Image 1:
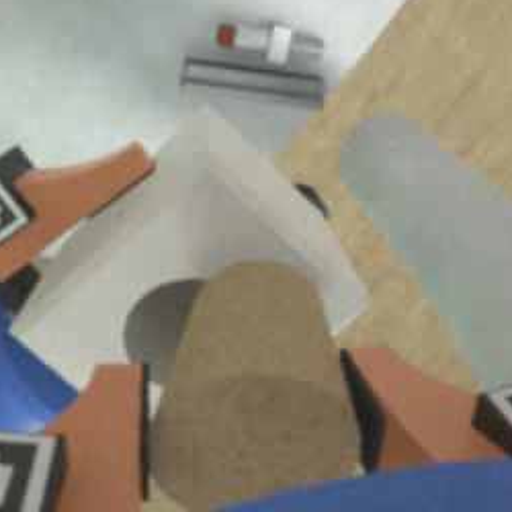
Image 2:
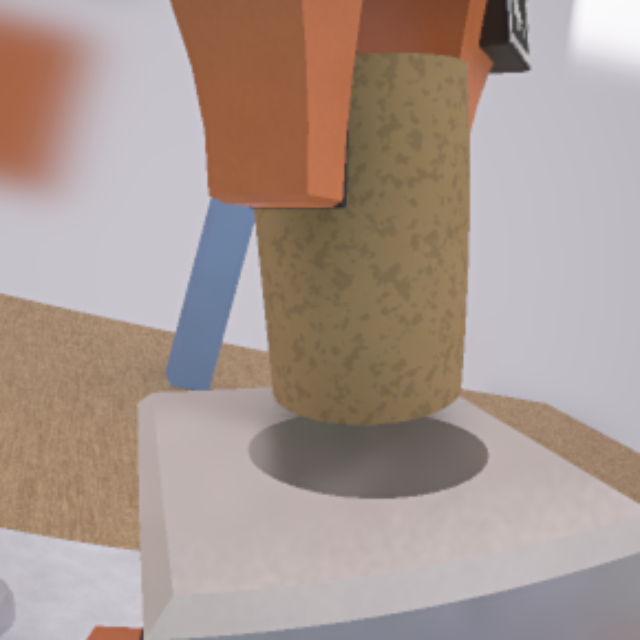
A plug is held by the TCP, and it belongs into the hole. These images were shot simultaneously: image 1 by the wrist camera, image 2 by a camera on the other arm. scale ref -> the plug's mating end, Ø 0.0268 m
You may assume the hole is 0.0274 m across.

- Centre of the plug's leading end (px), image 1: (257, 318)
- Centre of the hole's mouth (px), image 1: (192, 339)
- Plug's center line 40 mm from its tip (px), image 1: (252, 453)
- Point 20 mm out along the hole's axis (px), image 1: (189, 396)
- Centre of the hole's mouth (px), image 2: (368, 447)
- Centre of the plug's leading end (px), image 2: (367, 387)
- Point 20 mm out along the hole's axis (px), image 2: (373, 271)
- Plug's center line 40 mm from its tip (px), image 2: (353, 76)
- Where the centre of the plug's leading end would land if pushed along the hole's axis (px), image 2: (366, 410)
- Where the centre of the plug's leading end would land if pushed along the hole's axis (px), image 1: (256, 311)
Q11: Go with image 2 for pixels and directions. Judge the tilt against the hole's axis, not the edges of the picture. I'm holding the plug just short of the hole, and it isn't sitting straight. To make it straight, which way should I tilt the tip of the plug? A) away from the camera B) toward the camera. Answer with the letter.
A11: B
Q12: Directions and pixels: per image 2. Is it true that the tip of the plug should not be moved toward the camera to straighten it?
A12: No
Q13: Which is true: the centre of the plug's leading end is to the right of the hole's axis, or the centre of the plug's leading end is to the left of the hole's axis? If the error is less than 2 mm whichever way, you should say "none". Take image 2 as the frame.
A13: none
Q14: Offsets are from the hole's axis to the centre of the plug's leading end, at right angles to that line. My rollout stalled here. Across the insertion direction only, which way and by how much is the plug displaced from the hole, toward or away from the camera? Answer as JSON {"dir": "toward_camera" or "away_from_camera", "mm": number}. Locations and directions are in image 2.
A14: {"dir": "away_from_camera", "mm": 13.9}
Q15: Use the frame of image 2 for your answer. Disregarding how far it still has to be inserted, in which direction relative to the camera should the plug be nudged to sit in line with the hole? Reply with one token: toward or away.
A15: toward
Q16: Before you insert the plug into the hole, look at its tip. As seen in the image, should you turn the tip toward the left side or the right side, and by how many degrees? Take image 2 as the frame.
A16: The left side, 2 degrees
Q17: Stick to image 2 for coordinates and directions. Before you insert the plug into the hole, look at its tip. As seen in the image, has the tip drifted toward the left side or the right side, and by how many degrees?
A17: The right side, 2 degrees
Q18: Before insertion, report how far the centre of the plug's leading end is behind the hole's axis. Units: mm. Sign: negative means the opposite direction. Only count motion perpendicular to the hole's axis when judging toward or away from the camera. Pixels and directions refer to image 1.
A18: -5.4
